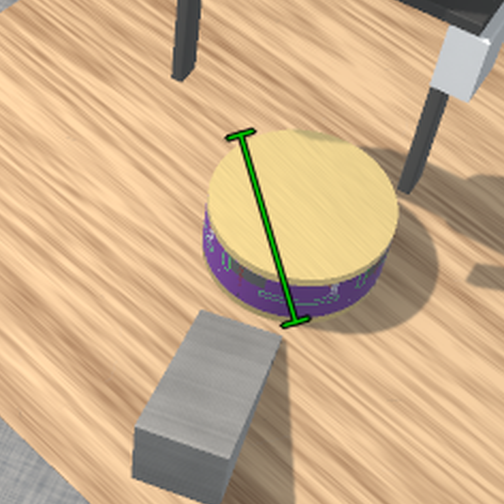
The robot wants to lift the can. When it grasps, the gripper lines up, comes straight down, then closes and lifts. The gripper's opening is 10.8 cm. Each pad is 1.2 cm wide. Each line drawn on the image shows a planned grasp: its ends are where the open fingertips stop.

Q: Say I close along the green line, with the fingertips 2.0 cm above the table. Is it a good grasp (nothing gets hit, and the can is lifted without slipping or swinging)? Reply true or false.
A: true
